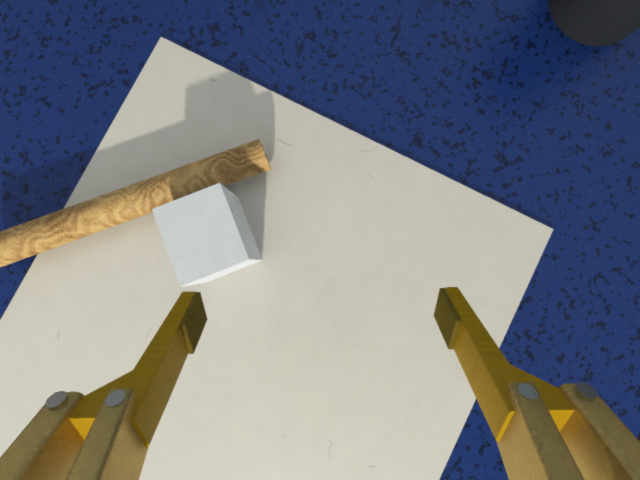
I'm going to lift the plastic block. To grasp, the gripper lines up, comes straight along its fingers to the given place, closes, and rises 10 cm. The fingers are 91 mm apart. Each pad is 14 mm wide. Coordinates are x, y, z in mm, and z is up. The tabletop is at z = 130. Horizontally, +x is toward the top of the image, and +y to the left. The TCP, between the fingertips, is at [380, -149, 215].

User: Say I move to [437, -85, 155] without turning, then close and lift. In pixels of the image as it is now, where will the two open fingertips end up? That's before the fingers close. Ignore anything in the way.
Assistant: [133, 194] and [287, 192]

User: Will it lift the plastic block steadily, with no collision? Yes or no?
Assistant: Yes

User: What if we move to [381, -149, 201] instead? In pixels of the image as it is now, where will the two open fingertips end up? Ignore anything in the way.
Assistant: [215, 300] and [424, 297]

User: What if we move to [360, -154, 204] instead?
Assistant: [223, 351] and [439, 347]

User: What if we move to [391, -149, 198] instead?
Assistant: [218, 276] and [422, 272]
